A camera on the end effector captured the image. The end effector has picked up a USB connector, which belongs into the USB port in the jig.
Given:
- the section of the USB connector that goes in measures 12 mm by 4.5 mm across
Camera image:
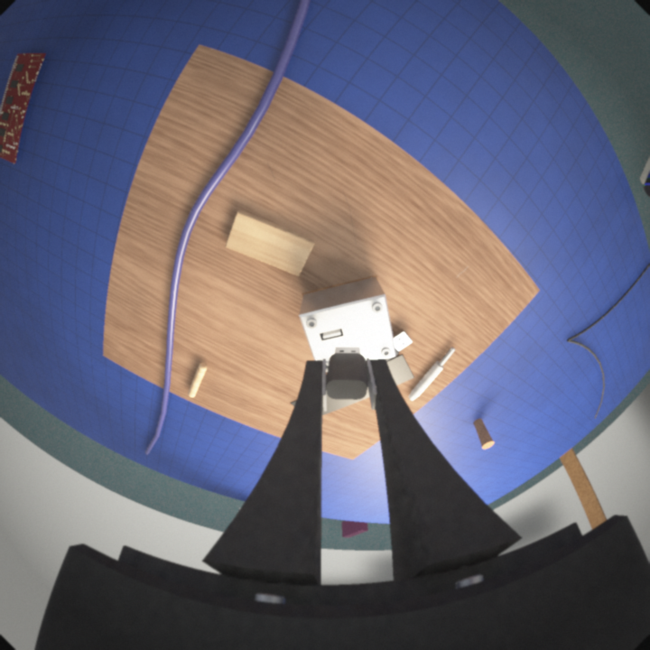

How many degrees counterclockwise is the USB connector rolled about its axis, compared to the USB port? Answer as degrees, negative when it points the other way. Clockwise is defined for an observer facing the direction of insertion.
-14
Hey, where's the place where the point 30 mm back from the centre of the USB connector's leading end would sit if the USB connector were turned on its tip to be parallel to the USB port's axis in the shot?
(352, 391)
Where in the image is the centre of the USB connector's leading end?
(347, 350)
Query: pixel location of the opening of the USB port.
(331, 334)
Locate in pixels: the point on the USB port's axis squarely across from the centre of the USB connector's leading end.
(331, 352)
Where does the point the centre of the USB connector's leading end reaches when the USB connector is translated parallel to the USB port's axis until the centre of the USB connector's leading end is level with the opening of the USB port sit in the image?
(345, 333)
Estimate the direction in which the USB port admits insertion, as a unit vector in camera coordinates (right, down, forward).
[0.01, -0.45, 0.89]
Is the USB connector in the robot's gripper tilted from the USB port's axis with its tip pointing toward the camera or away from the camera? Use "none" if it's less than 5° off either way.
Away
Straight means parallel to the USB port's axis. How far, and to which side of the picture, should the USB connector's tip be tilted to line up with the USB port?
3° to the left
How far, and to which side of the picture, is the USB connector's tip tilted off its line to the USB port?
3° to the right
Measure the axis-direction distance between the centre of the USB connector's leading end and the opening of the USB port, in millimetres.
18 mm
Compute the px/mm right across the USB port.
1.9
